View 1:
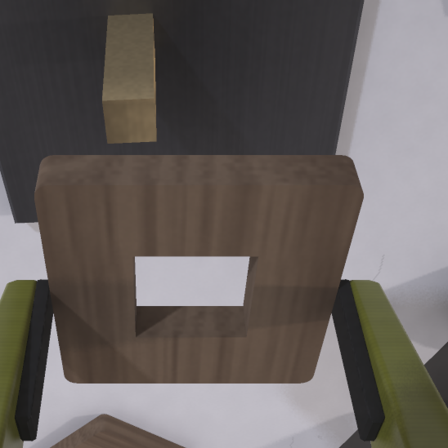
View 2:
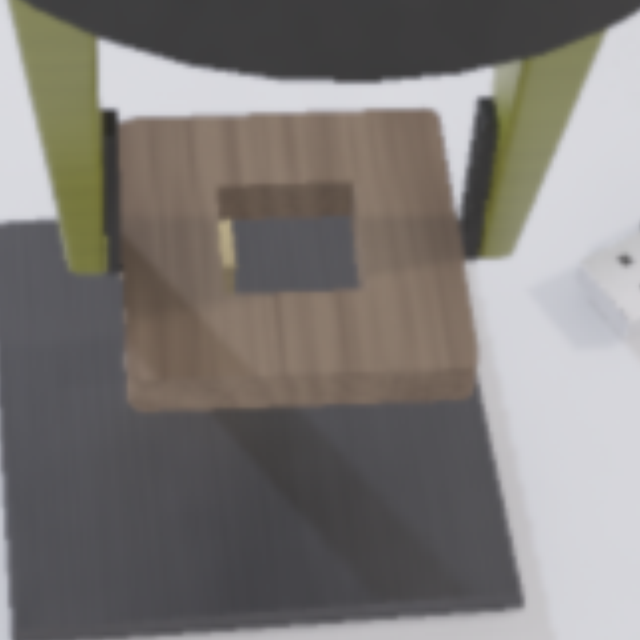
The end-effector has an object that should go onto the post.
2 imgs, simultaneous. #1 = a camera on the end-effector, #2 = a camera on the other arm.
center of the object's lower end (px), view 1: (191, 267)
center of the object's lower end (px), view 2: (288, 271)
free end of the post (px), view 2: (204, 244)
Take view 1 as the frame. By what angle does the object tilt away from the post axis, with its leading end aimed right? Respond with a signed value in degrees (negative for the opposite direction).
1
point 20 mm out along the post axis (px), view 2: (209, 143)
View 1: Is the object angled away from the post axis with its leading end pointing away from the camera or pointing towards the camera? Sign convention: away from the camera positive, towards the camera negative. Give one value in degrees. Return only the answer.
2
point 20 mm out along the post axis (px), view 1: (127, 217)
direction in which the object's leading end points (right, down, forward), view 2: [0.01, 0.63, 0.78]
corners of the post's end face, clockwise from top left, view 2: (174, 224), (229, 220), (235, 265), (179, 269)
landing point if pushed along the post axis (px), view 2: (281, 340)
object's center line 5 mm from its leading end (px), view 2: (290, 244)
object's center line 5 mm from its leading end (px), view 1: (192, 292)
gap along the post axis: 14 mm
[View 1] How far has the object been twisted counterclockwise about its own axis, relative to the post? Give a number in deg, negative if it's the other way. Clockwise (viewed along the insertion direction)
-3
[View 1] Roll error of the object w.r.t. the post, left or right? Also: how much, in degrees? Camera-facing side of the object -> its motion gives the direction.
right, 3°
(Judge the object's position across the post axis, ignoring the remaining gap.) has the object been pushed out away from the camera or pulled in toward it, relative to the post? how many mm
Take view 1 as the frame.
pushed out away from the camera, 15 mm
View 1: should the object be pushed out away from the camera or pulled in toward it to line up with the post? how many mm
pulled in toward the camera, 15 mm
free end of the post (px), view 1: (130, 121)
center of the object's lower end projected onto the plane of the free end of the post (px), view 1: (187, 202)
